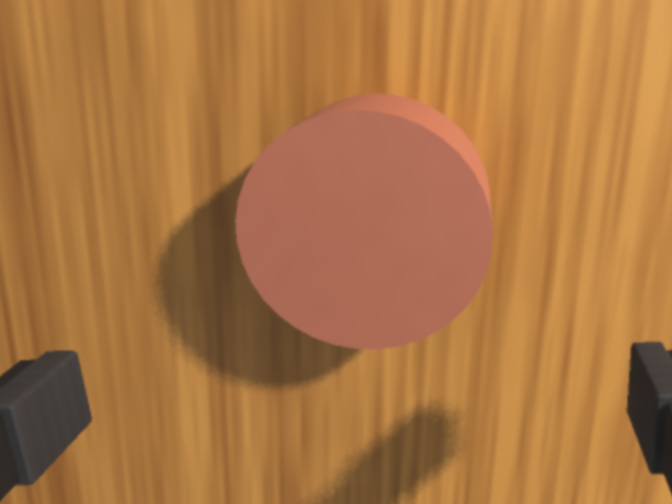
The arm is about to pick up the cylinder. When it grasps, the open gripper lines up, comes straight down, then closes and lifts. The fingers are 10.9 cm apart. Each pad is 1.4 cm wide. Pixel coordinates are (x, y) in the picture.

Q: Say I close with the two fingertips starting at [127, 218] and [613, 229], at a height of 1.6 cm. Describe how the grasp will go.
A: It's held firmly, and lifts cleanly.
